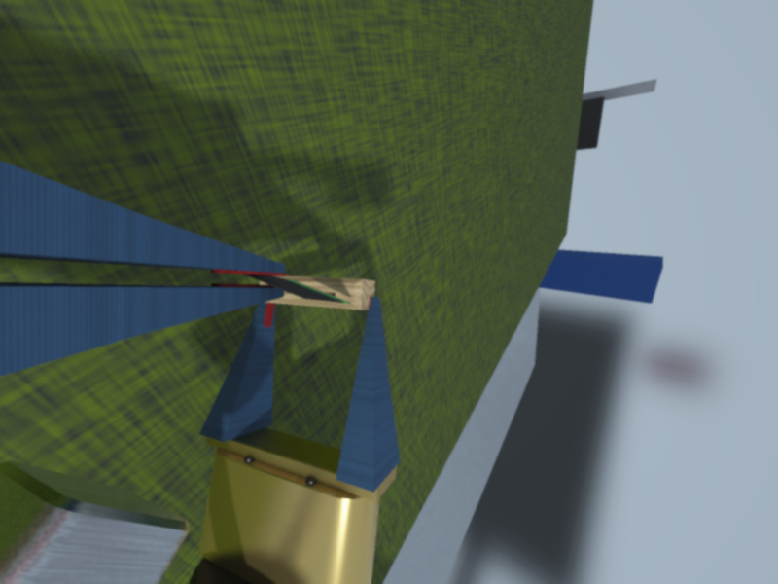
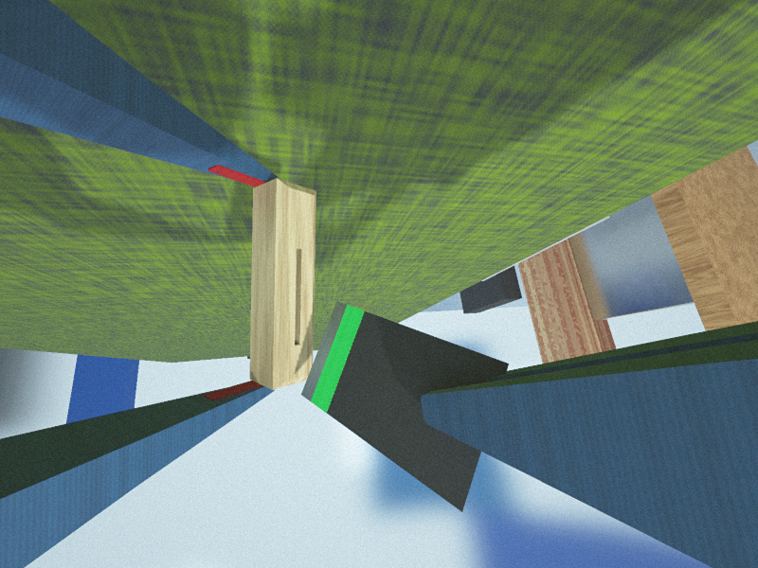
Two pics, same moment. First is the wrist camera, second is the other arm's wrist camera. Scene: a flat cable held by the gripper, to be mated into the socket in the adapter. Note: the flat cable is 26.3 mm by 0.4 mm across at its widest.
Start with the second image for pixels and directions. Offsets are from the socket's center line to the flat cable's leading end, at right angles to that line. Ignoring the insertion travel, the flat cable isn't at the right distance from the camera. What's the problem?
It's too far from the camera.
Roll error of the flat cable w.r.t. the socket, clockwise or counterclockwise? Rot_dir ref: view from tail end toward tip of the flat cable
clockwise
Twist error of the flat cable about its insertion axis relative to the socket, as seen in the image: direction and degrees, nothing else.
clockwise 16.6°
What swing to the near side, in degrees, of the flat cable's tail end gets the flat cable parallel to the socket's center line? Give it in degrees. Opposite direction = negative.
4.9
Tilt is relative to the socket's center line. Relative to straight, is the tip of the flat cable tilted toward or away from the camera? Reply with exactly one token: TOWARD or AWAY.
TOWARD
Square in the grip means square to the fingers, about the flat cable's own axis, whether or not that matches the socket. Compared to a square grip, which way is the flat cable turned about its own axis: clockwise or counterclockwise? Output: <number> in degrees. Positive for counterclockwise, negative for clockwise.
-17.9
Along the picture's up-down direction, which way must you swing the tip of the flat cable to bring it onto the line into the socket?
Downward
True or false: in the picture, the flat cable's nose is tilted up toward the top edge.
True
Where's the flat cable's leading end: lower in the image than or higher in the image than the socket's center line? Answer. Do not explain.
lower
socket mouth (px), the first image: (309, 292)
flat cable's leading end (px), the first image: (322, 292)
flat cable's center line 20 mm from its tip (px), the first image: (301, 288)
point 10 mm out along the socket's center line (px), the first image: (295, 291)
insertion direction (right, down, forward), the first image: [0.37, 0.02, 0.93]
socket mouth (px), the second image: (298, 296)
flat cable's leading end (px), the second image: (319, 347)
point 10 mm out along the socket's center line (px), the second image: (321, 297)
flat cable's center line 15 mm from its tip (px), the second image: (361, 369)
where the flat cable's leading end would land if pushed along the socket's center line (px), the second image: (299, 342)
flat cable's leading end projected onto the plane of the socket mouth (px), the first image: (334, 292)
